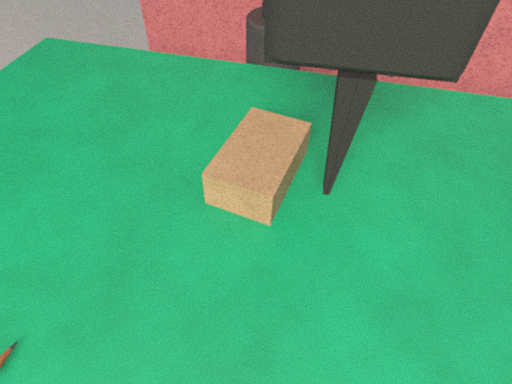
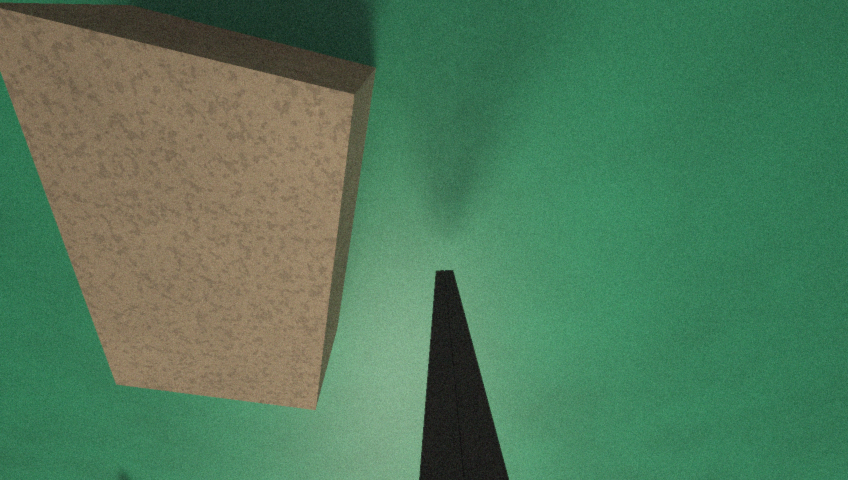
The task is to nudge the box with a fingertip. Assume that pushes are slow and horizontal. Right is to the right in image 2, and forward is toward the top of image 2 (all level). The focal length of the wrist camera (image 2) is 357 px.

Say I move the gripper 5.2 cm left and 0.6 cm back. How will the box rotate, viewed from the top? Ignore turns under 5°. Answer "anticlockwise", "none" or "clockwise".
clockwise
